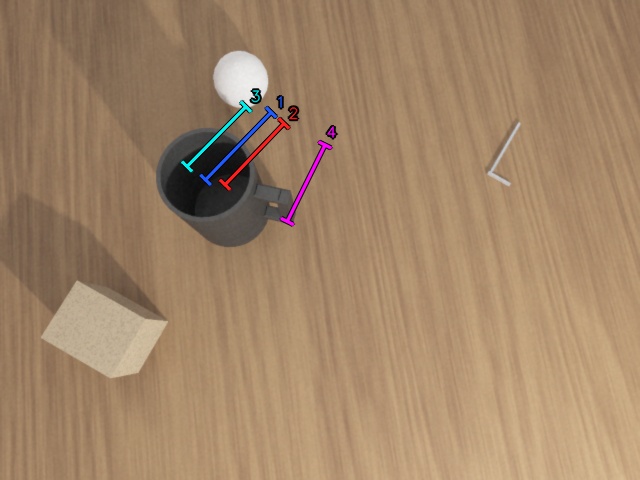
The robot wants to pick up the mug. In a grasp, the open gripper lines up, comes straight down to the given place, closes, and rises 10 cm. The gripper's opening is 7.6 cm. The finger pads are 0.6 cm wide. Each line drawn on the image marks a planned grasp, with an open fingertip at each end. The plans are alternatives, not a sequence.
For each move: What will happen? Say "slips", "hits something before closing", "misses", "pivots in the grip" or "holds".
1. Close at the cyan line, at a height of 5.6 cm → hits something before closing
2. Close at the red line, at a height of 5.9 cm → holds
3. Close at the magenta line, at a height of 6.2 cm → slips
